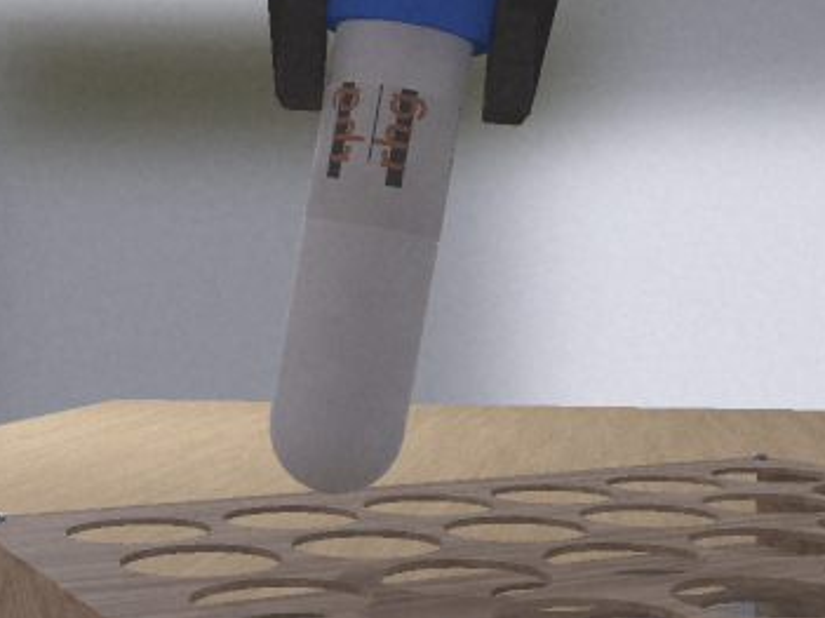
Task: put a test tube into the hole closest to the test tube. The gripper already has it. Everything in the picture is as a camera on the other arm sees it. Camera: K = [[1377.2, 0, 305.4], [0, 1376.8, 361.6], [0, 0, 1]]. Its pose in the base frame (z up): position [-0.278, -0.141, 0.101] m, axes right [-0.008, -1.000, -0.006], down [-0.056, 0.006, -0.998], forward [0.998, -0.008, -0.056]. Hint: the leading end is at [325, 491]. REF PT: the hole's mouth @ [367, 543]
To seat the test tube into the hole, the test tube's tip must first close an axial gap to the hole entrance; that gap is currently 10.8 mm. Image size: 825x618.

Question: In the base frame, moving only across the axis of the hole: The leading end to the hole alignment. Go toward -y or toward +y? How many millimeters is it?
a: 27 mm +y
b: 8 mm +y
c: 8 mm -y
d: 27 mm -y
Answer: c
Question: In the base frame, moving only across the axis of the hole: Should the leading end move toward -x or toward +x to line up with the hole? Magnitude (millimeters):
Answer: Can't tell exactly from this view: somewhere between 1 mm -x and 9 mm +x. I'd look again from closer, or from another side.
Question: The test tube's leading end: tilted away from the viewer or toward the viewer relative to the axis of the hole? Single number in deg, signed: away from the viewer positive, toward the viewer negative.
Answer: -1
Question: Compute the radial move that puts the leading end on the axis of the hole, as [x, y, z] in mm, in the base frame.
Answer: [6.1, -8.0, 0.0]
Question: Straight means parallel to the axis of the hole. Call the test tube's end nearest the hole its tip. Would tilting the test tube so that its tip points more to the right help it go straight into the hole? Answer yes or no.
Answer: yes
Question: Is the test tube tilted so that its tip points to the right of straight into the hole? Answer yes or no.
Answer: no
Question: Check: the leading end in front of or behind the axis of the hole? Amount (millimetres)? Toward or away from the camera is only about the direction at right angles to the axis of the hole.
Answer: Can't tell exactly from this view: probably between 14 mm in front and 3 mm in front. I'd look again from closer, or from another side.
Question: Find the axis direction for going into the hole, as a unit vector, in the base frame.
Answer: [0.00, 0.00, -1.00]
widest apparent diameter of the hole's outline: 153 px
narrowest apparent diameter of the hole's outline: 29 px
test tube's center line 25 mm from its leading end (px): [348, 357]
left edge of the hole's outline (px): [290, 543]
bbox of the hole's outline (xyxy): [290, 529, 444, 558]
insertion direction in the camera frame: [0.01, 1.00, 0.06]
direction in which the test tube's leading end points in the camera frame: [-0.17, 0.98, 0.05]
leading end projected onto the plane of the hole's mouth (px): [325, 549]
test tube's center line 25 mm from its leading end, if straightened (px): [324, 355]
